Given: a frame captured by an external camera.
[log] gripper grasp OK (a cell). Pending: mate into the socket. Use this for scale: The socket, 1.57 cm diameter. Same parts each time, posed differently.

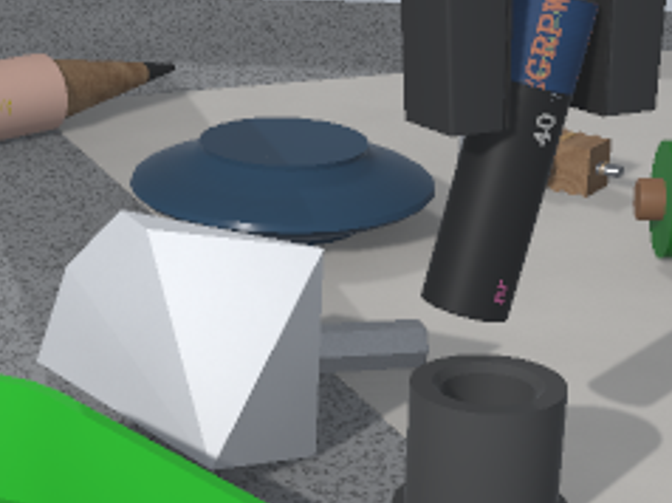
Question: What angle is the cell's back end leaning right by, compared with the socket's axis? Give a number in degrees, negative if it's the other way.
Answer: 12
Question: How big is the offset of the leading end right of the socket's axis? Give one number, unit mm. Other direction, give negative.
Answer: -4.8
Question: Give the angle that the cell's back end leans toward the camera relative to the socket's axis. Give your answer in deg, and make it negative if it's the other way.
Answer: -10
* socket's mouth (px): (488, 383)
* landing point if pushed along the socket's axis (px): (459, 385)
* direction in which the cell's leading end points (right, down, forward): [-0.25, 0.91, 0.34]
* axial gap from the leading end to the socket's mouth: 12.9 mm

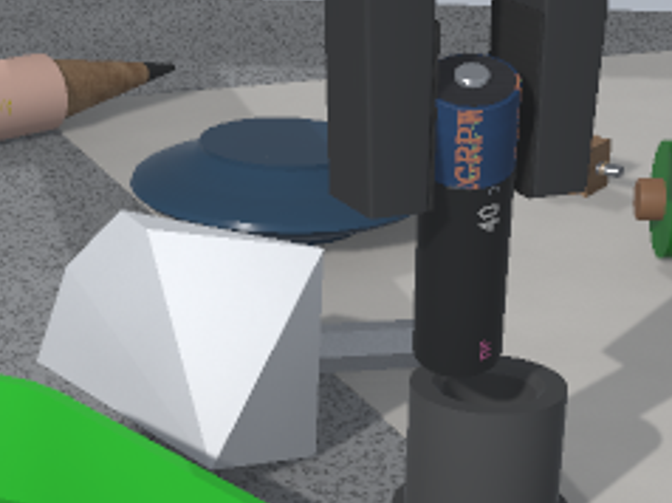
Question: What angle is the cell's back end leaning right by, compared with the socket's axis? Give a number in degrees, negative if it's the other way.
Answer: 0
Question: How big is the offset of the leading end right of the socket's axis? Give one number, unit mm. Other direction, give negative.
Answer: -5.4
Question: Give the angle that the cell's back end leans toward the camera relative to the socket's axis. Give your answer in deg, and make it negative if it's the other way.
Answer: 19
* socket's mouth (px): (488, 383)
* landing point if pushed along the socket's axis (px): (454, 386)
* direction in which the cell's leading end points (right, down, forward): [0.00, 0.67, 0.74]
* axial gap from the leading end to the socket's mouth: 6.2 mm

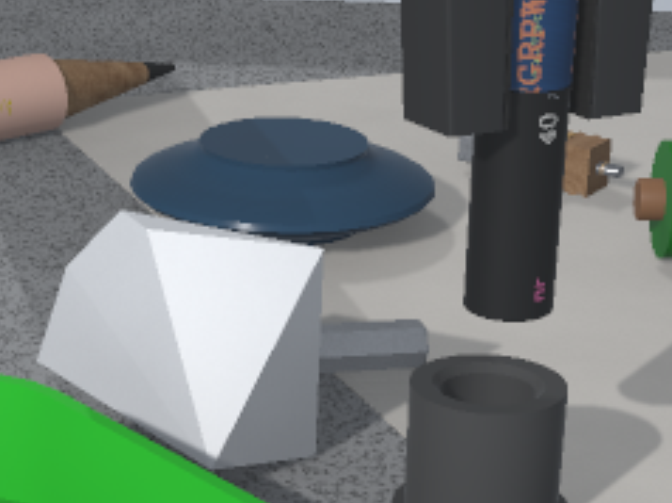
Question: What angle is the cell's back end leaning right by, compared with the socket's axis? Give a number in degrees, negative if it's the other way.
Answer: 0
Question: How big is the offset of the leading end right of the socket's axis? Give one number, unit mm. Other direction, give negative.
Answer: 2.2
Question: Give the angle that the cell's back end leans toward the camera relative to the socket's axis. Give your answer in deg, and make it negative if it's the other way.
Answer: 0
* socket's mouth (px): (488, 383)
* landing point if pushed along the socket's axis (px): (502, 381)
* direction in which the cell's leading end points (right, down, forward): [-0.03, 0.87, 0.49]
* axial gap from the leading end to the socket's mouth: 12.6 mm

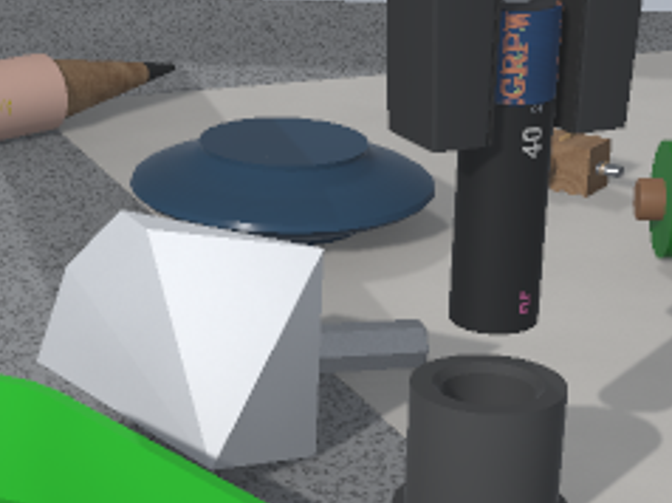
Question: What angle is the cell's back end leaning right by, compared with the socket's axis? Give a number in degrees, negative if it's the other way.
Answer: 0
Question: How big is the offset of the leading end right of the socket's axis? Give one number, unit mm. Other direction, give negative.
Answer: 0.0
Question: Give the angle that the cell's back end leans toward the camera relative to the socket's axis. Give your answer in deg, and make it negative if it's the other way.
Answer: 0
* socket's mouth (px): (488, 383)
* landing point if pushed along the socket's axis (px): (488, 383)
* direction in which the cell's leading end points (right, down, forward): [-0.03, 0.87, 0.49]
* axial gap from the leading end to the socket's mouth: 10.8 mm

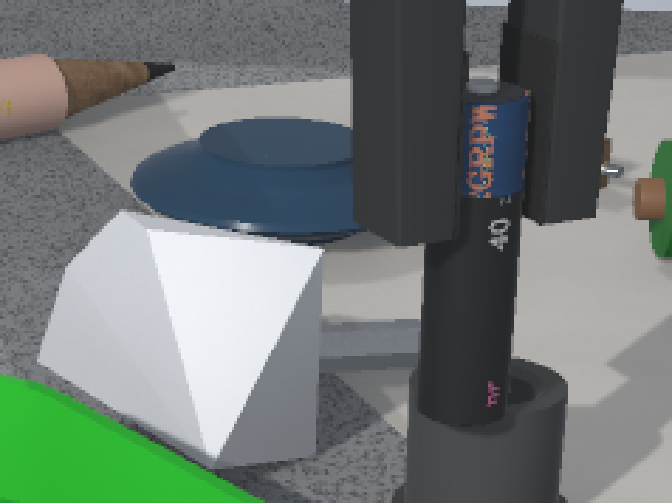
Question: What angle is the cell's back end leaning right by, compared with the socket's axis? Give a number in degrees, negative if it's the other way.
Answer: 0
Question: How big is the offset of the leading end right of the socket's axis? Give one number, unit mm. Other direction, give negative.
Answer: -4.0
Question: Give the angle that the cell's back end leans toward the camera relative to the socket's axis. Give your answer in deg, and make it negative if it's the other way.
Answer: 0
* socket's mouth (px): (488, 383)
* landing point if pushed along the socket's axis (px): (461, 412)
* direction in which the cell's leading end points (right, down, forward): [-0.03, 0.87, 0.49]
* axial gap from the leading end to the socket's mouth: 0.6 mm

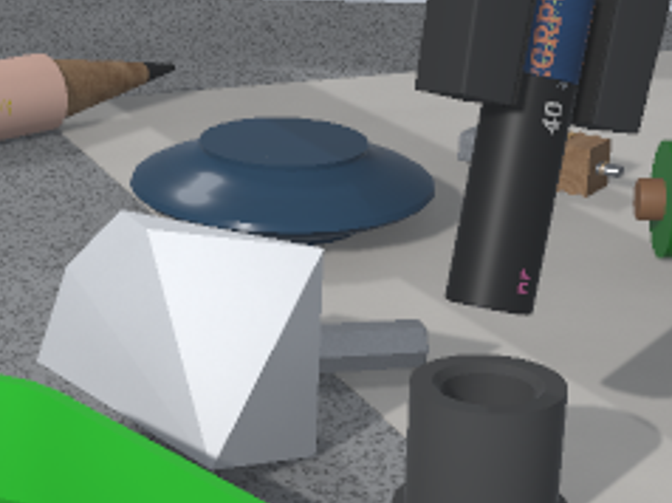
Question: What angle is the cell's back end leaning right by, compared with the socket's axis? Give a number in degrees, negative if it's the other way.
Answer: 7
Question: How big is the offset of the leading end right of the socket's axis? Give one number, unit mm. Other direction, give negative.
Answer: -0.9
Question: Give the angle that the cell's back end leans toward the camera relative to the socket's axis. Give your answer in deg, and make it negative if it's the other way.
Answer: -18
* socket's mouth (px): (488, 383)
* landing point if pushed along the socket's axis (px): (483, 378)
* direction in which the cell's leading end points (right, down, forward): [-0.18, 0.96, 0.19]
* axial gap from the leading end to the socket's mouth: 12.0 mm

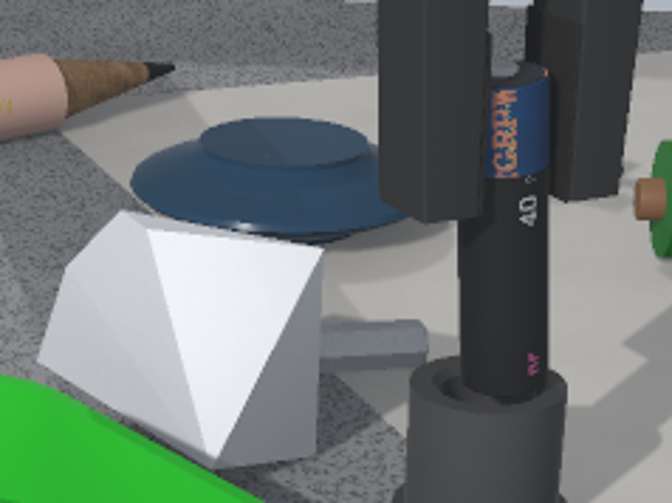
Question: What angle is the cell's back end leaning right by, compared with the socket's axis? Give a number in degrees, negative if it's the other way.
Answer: -4
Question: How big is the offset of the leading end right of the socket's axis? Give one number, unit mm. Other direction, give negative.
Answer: 2.5
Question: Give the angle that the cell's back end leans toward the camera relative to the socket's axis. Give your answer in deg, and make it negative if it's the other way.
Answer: 3
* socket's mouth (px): (488, 383)
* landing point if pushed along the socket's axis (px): (504, 383)
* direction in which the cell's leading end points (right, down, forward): [0.05, 0.85, 0.53]
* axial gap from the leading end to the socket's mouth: 0.7 mm
